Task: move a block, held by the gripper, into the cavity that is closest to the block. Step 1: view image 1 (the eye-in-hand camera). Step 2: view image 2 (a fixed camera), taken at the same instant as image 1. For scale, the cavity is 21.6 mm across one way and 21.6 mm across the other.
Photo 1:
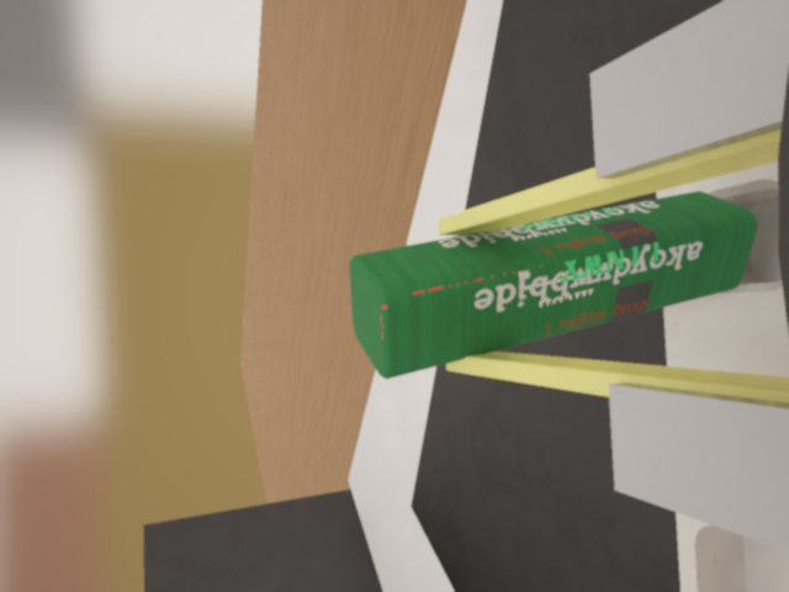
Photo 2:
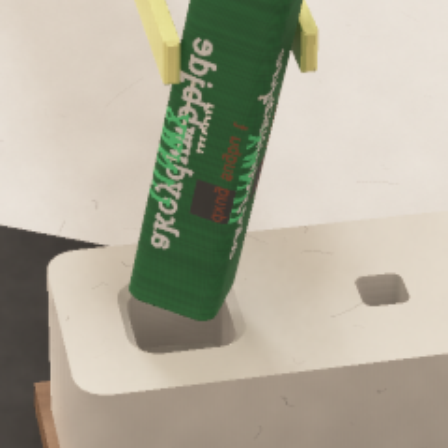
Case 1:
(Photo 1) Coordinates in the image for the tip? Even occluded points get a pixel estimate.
(715, 239)
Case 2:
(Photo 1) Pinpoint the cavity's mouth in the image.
(739, 238)
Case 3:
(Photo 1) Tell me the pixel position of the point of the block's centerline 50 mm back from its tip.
(531, 280)
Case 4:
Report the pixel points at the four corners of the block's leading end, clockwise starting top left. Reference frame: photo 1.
(693, 190), (760, 216), (737, 290), (677, 258)
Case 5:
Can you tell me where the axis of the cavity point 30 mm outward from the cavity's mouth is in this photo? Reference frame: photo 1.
(641, 240)
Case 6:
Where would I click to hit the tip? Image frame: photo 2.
(181, 286)
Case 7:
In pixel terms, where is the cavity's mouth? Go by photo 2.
(181, 312)
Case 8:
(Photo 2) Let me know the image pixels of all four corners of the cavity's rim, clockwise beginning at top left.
(122, 287), (220, 276), (240, 338), (140, 350)
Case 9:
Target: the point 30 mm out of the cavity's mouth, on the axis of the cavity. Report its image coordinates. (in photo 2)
(182, 200)
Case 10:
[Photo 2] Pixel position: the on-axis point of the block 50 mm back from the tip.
(224, 99)
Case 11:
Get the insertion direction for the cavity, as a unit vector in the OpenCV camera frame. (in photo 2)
[-0.08, 0.81, 0.59]
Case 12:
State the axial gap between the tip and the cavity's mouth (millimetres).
7.5 mm
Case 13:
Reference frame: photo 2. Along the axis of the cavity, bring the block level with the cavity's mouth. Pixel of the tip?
(181, 313)
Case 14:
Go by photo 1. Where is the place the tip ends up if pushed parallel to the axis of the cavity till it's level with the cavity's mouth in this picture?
(738, 239)
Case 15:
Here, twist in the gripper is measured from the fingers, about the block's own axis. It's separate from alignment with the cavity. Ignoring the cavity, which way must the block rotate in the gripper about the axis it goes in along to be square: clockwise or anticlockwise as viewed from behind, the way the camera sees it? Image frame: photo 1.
anticlockwise
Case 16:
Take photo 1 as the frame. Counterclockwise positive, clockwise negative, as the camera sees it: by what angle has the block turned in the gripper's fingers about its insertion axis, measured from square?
-29°
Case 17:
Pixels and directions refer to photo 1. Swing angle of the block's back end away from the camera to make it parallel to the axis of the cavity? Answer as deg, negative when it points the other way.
-2
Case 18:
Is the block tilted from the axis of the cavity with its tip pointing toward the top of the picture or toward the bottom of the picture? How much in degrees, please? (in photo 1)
Up, 9°
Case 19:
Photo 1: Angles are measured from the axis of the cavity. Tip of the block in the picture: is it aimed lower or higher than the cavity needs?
higher
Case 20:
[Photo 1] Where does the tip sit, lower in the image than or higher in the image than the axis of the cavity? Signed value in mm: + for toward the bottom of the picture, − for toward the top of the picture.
0.0
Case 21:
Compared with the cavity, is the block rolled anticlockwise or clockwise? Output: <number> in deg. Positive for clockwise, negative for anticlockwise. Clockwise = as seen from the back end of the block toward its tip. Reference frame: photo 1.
29
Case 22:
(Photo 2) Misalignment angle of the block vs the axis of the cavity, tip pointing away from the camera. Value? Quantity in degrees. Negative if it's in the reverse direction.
2
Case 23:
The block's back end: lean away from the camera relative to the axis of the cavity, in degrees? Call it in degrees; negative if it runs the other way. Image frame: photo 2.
-2
